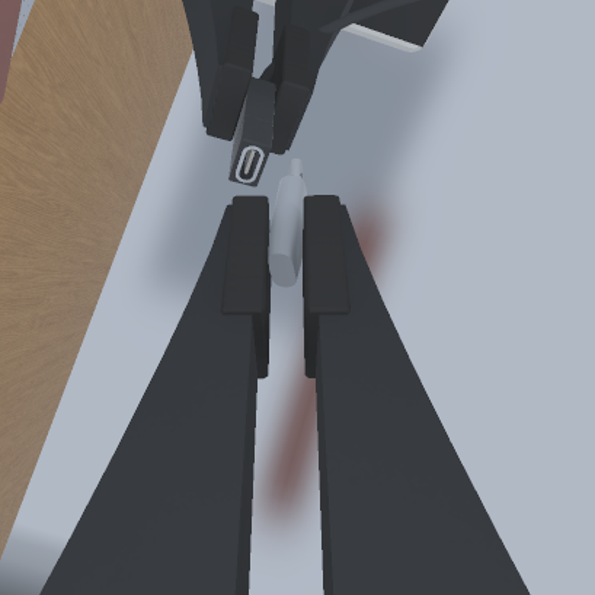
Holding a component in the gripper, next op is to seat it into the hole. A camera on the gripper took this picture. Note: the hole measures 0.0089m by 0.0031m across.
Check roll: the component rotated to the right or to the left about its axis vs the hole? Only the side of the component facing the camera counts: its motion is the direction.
Left

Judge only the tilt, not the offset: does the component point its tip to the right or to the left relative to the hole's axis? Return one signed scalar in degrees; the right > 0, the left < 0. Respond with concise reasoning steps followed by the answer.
Tip at (298, 172)
20 mm back along its center line: (287, 238)
If it were straight, that would be at (297, 240)
The difference has a component of 10.3 px to the left
At about 5.11 px/mm, that's 10.3 / 5.11 = 2.0 mm
Its back end leans asin(2.0 / 20) = 6° that way, so its tip points to the right
Final answer: 6

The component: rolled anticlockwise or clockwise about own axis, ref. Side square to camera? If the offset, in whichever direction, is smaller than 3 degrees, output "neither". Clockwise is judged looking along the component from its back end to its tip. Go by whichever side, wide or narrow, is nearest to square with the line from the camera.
Anticlockwise
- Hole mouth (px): (249, 165)
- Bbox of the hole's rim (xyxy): [238, 149, 260, 180]
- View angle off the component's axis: 40 degrees
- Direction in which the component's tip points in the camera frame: [0.12, -0.76, 0.64]

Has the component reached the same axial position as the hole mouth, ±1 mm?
Yes
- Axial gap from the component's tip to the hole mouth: 0.4 mm
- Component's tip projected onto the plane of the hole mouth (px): (298, 171)
